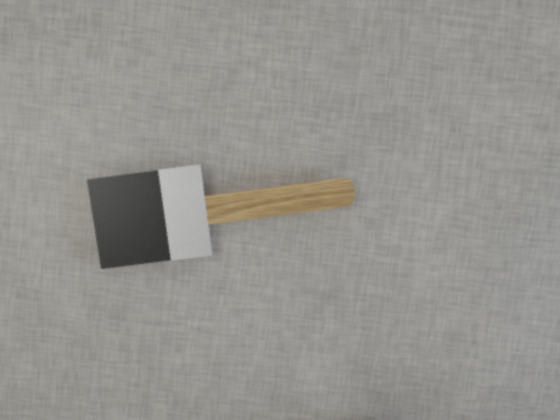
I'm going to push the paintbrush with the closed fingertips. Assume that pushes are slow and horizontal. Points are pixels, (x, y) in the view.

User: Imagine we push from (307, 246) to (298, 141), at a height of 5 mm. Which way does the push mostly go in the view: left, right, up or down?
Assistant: up

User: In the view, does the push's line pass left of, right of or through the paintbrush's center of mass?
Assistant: Right of it

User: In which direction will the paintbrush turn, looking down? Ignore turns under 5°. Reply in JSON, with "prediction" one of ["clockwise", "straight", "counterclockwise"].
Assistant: {"prediction": "counterclockwise"}
